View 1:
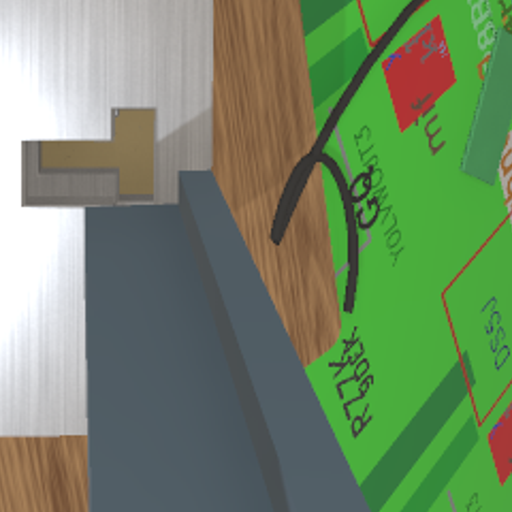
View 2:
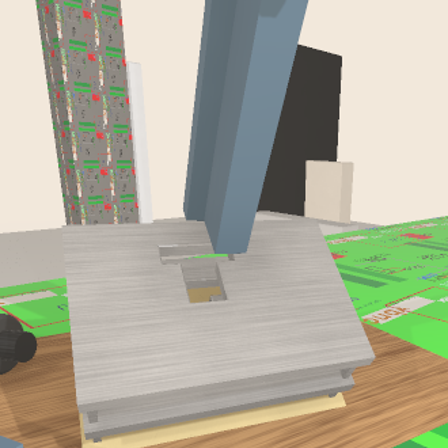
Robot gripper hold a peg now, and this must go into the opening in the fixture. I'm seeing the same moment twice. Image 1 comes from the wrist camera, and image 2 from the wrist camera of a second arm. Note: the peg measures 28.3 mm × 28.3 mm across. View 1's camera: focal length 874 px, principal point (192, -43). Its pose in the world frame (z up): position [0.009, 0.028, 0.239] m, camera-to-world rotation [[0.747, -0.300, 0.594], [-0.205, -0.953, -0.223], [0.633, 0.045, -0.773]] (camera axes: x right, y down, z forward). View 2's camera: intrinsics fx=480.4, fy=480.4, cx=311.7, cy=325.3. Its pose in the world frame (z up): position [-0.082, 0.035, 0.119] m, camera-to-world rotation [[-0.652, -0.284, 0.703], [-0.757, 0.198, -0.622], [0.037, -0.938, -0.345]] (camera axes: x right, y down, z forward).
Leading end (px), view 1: (147, 231)
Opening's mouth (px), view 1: (88, 173)
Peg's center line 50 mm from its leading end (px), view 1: (171, 348)
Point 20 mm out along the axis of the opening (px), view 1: (81, 202)
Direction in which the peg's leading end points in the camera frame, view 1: [-0.13, -0.08, 0.99]
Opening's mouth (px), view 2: (202, 271)
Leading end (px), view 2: (222, 232)
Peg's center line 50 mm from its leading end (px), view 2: (242, 124)
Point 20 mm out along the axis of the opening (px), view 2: (207, 238)
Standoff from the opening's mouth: 8 mm
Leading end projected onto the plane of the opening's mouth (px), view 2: (219, 245)
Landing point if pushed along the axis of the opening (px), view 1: (148, 218)
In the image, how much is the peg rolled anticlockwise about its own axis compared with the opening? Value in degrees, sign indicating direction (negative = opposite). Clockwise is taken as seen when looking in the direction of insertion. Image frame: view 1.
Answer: 0.0
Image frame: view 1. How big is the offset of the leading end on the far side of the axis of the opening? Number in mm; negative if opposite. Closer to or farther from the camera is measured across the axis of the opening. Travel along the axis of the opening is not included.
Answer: 9
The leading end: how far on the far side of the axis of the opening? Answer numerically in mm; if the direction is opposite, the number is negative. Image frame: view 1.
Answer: 9
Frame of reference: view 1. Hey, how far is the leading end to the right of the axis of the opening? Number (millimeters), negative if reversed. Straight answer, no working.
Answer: 15
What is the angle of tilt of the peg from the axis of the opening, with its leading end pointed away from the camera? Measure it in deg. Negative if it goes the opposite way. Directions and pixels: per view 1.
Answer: -1.3
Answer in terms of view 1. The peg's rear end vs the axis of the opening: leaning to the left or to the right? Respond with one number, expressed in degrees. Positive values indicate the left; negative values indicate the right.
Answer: -5.6
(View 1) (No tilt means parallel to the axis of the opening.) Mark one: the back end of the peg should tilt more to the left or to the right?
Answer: left
